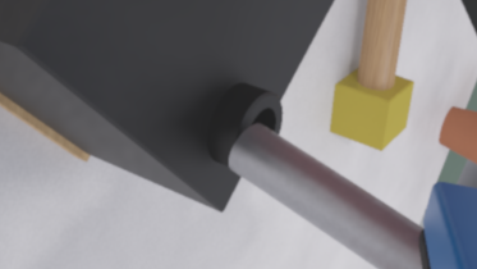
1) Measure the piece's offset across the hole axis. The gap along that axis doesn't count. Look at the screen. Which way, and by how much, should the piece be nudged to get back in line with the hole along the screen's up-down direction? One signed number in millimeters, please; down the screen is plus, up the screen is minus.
-2.8 mm

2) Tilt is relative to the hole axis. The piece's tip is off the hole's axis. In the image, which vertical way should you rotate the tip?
Down

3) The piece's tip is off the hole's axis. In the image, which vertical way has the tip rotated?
Up

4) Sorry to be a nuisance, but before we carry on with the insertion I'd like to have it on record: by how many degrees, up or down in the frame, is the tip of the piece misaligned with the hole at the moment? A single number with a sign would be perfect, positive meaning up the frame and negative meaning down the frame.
+11°

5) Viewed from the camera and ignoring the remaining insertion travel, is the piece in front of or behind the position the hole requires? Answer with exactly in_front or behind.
in_front
